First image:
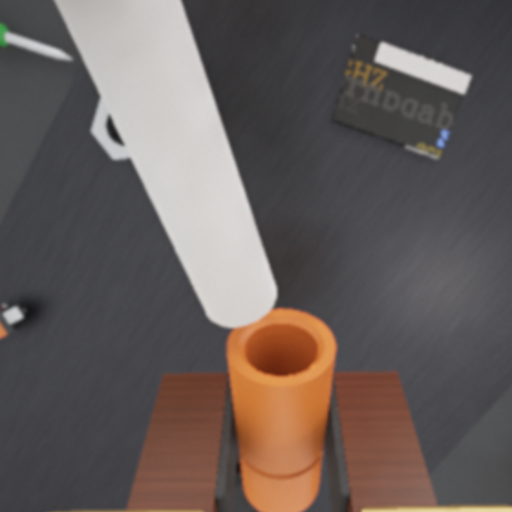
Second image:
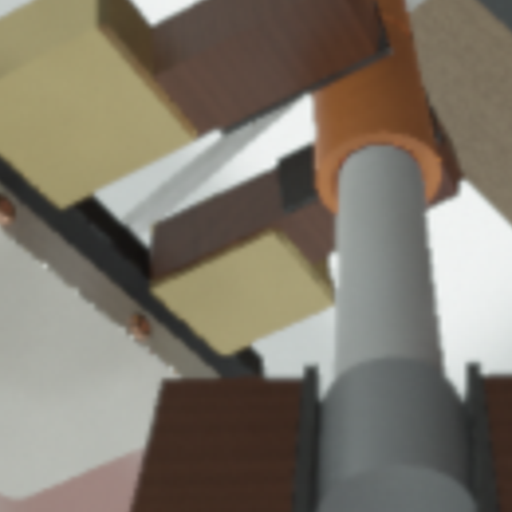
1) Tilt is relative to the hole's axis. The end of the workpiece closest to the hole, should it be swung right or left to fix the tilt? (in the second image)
It should be swung left.
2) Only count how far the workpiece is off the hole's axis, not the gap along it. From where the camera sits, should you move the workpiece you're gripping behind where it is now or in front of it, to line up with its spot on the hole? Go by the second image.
Behind
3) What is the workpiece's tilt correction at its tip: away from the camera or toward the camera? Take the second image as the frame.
The tip needs 15° toward the camera.
